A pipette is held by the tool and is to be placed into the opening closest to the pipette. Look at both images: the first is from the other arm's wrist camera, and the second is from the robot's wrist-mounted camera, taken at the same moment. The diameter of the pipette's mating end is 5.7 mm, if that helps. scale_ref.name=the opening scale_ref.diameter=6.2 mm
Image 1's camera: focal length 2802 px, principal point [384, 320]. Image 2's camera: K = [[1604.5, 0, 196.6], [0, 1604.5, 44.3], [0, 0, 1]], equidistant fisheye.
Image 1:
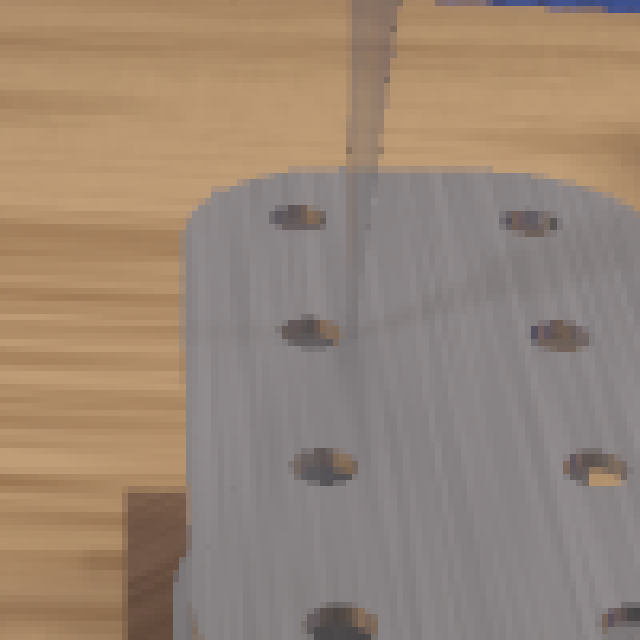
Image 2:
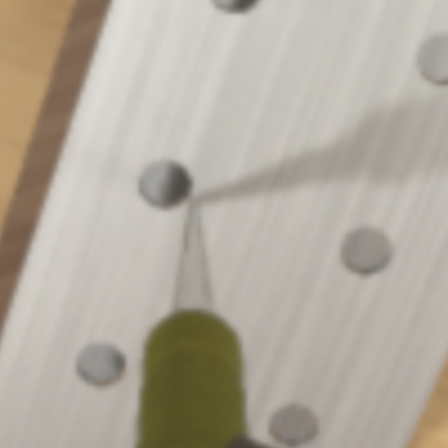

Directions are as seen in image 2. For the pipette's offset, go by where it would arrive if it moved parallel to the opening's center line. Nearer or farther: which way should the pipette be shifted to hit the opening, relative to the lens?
Nearer
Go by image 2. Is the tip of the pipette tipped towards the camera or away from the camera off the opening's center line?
Away
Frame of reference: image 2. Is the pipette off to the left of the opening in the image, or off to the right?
It's off to the right.
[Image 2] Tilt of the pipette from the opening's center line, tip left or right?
Left
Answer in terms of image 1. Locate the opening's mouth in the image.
[310, 333]
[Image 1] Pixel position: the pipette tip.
[349, 336]
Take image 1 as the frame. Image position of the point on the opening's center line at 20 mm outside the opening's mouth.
[320, 149]
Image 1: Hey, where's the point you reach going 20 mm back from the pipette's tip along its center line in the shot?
[363, 146]
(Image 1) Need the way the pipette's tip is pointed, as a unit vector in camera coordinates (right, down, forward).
[-0.07, 0.90, 0.42]
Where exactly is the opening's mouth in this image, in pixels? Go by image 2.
[165, 185]
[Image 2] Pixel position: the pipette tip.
[193, 202]
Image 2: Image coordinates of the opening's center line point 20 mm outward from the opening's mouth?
[154, 251]
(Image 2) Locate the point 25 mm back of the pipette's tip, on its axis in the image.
[193, 278]
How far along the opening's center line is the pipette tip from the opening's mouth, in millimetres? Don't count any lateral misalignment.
0.2 mm
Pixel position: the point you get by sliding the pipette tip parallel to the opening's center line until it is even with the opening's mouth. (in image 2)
[193, 201]
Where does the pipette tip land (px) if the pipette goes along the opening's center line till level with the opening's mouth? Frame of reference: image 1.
[349, 337]
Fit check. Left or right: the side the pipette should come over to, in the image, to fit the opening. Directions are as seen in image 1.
Left
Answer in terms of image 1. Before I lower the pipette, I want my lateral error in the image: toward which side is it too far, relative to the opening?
The right.
